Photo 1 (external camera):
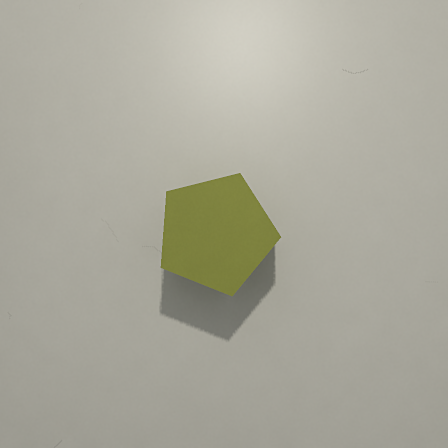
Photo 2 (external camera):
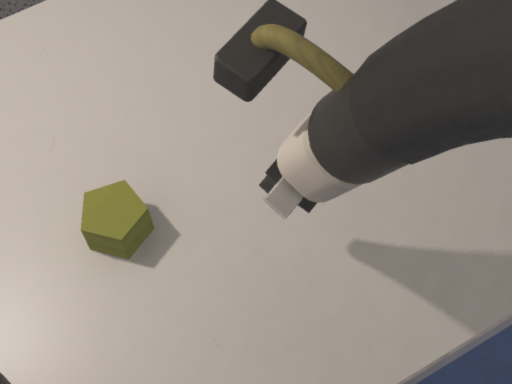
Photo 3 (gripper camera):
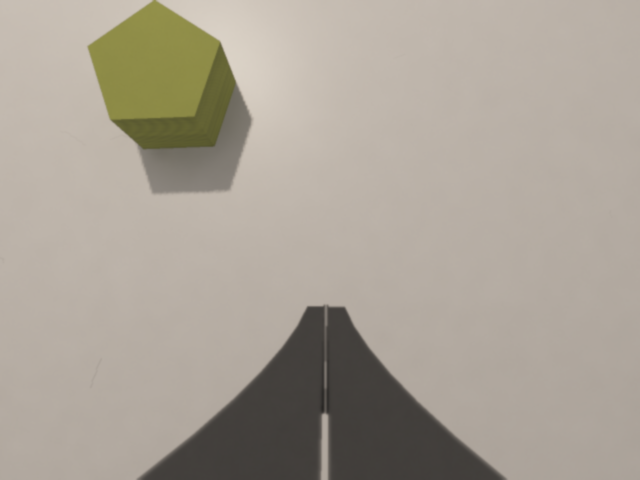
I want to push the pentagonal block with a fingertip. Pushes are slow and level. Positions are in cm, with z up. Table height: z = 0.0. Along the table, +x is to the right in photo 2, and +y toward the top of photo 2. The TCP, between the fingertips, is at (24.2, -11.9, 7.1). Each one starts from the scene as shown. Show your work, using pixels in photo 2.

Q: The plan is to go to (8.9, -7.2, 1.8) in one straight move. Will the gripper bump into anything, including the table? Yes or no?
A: Path of the gripper's tip: (269, 187) to (87, 176)
Height above the table: 7.1 cm to 1.8 cm
After 12.4 cm, a finger hits the pentagonal block at (126, 181).
Answer: Yes

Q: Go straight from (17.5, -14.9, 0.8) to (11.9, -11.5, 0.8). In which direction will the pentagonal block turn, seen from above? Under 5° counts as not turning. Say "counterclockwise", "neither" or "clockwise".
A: Center of mass: (115, 220)
Path: (186, 263) to (120, 226)
The line of the push goes through the center of mass.
That leaves almost no lever to turn it.
Answer: neither

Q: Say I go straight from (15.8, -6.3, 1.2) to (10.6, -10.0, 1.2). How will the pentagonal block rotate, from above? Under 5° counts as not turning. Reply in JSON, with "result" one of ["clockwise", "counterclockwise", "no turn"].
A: Center of mass: (115, 220)
Path: (171, 169) to (105, 208)
Looking along the push, its line passes 1.8 cm right of the center of mass.
Pushing on the right turns it counterclockwise.
Answer: {"result": "counterclockwise"}

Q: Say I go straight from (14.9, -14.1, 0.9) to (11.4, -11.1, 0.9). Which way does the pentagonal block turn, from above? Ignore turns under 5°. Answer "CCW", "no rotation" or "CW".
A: Center of mass: (115, 220)
Path: (154, 253) to (114, 221)
The line of the push goes through the center of mass.
That leaves almost no lever to turn it.
Answer: no rotation
